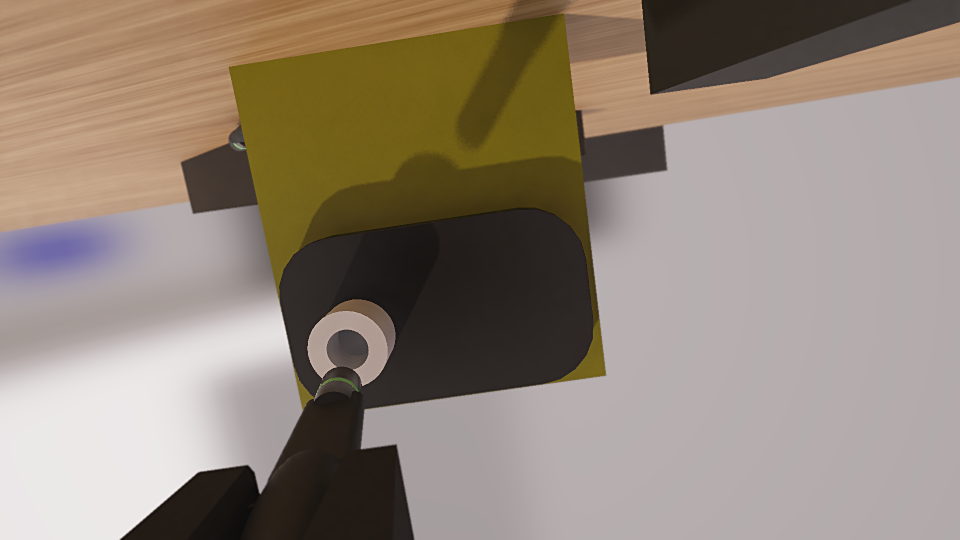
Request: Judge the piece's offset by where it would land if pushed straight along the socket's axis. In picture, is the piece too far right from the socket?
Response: Yes
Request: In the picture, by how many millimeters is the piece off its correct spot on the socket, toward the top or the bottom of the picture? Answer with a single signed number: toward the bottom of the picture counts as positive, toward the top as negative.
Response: +3.9 mm
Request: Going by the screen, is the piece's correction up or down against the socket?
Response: The correction is up on the screen.
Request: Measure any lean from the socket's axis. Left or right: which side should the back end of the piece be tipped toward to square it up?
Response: Left
